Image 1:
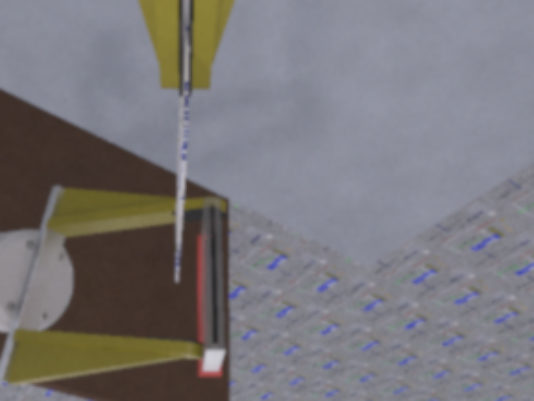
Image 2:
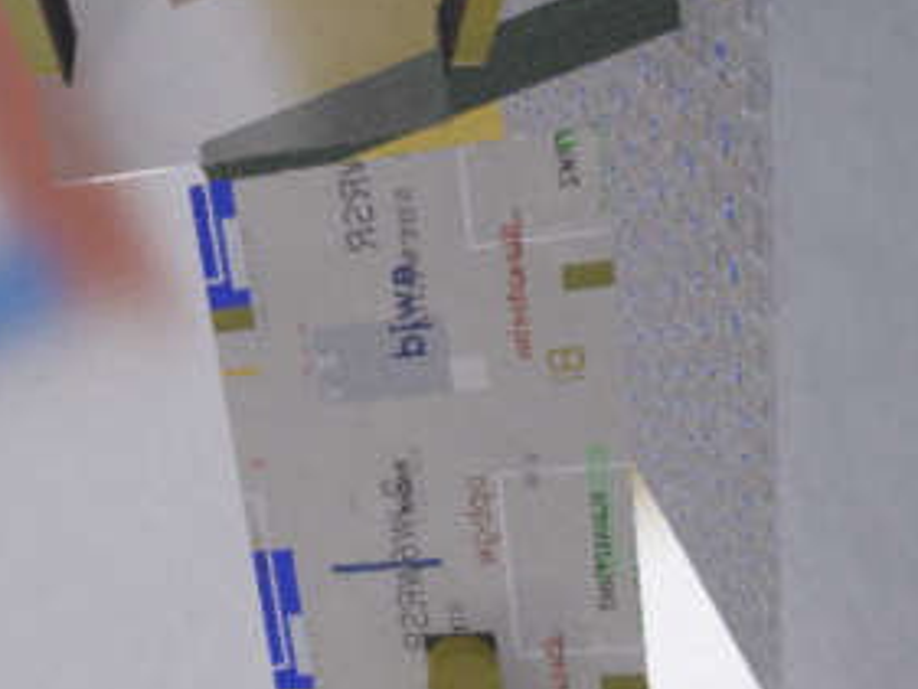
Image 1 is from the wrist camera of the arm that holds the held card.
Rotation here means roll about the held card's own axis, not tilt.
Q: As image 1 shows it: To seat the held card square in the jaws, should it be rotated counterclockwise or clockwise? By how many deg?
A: 0°
